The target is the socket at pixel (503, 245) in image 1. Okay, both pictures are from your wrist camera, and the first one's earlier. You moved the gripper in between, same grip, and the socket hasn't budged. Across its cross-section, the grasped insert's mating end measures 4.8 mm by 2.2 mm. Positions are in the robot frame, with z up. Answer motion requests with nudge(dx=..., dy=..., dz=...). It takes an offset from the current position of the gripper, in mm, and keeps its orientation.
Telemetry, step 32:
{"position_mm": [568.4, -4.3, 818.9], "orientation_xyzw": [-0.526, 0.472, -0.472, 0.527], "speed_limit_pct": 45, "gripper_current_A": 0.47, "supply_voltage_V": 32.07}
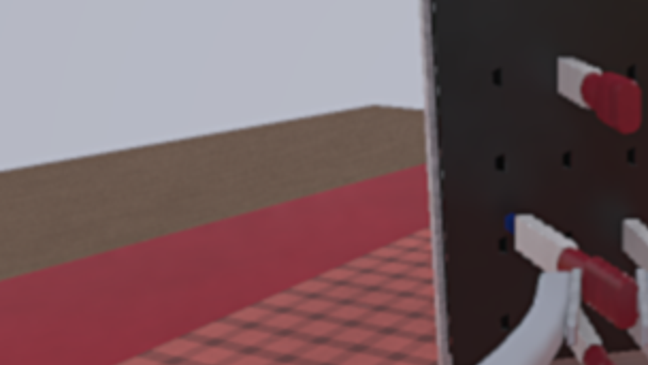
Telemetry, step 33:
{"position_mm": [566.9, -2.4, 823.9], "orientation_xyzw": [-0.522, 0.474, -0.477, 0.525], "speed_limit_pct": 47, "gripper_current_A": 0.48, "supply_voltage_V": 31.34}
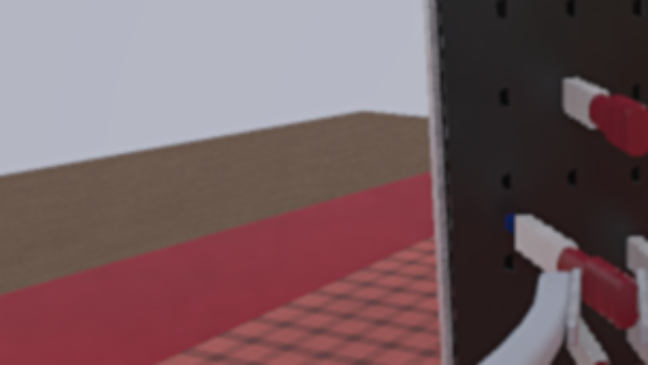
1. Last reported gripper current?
0.48 A
